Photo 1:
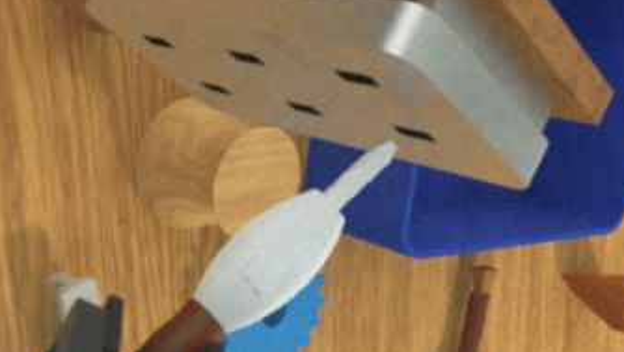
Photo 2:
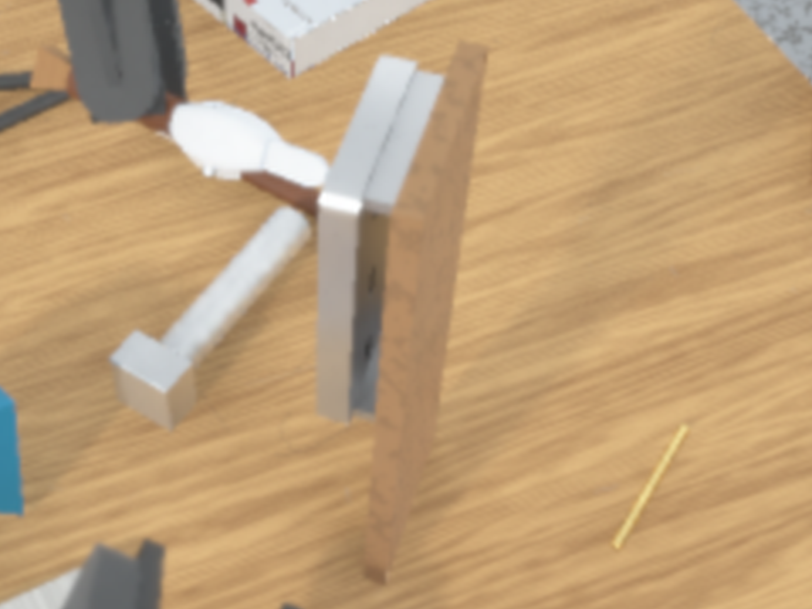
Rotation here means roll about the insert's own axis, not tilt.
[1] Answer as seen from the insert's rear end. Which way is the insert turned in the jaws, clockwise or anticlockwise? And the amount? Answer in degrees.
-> Anticlockwise, 2°
